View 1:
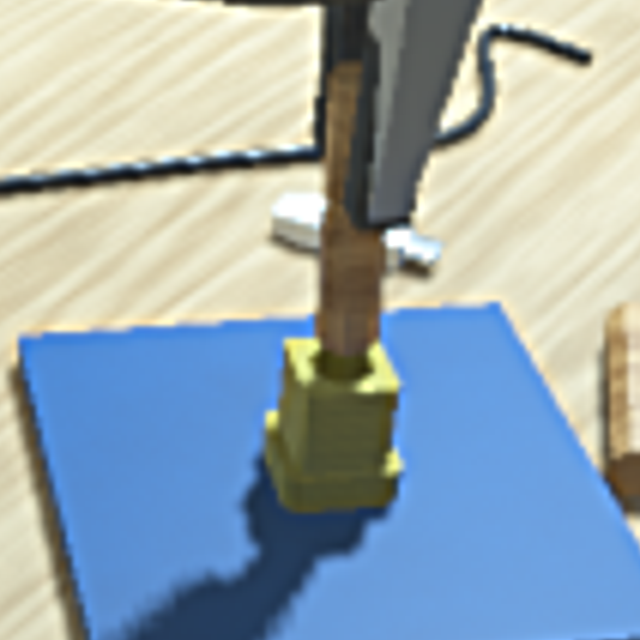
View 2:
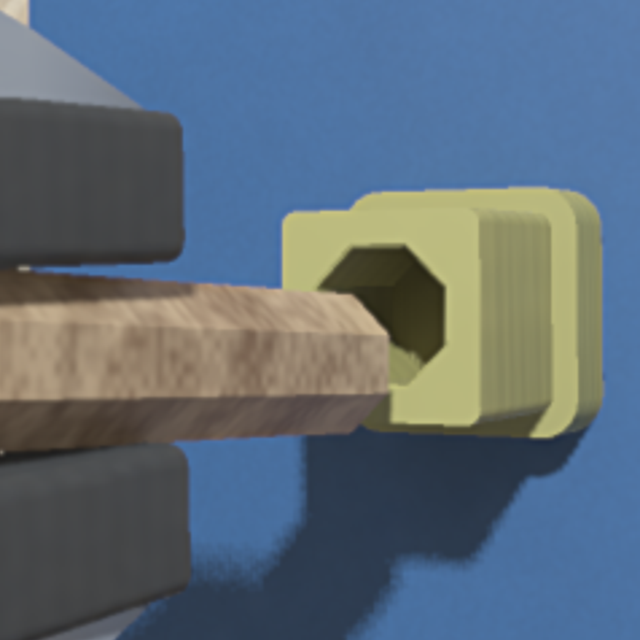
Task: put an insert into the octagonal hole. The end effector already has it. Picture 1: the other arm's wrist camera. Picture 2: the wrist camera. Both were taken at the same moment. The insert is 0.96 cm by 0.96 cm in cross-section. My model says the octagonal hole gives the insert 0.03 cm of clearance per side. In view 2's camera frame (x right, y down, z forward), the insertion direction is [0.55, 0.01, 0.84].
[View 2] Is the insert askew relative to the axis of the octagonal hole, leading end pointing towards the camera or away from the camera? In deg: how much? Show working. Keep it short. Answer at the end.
Leading end at [326, 363]
30 mm back along its center line: [90, 360]
If it were straight, that would be at [105, 383]
The difference has a component of 13.0 px away from the camera
At about 14.68 px/mm, that's 13.0 / 14.68 = 0.9 mm
Its back end leans asin(0.9 / 30) = 2° that way, so its leading end points towards the camera
Final answer: 2° towards

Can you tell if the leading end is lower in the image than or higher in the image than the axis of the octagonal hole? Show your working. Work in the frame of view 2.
Leading end at [326, 363], octagonal hole at [378, 315]
Gap along the axis ≈ 7.3 mm
Pushed straight in, it lands at [368, 359]
Its miss has a component of 42.6 px down in the image
Scale that way ≈ 13.63 px/mm
Offset = 42.6 / 13.63 = 3.1 mm
Final answer: Lower

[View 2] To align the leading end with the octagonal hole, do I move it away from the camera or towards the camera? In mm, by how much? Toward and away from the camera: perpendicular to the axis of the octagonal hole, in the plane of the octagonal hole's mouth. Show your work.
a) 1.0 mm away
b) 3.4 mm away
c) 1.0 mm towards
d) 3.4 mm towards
View 2: leading end at [326, 363], octagonal hole at [378, 315]
View 1: leading end at [346, 337], octagonal hole at [341, 363]
Let g be the gap along the axis, d the offset away from view 2's camera, and s the offset downward in view 2
s ≈ 3.1 mm
In view 2 it looks 3.8 mm out along the axis: 0.4 g + 0.92 d - 0.02 s = 3.8
In view 1 it looks 4.1 mm out along the axis: 0.82 g - 0.23 d - 0.53 s = 4.1
Solving: g = 7.3 mm, d = 1.0 mm
Final answer: c

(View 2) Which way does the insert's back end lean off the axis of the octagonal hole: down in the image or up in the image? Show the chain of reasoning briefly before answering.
Leading end at [326, 363]
30 mm back along its center line: [90, 360]
If it were straight, that would be at [105, 383]
The difference has a component of 23.9 px up in the image
At about 17.37 px/mm, that's 23.9 / 17.37 = 1.4 mm
Its back end leans asin(1.4 / 30) = 3° that way, so its leading end points down in the image
Final answer: Up

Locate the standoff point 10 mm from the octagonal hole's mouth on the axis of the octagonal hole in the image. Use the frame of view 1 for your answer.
[348, 312]

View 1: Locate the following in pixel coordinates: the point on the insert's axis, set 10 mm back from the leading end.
[350, 283]

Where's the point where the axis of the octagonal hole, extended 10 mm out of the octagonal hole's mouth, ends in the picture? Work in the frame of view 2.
[320, 318]

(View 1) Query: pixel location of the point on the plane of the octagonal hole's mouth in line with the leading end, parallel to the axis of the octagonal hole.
[342, 375]

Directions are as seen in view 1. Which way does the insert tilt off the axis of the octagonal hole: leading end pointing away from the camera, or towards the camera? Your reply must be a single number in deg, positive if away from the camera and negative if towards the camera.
-2

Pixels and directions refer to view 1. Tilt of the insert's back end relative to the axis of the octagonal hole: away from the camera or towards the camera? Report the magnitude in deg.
2° away
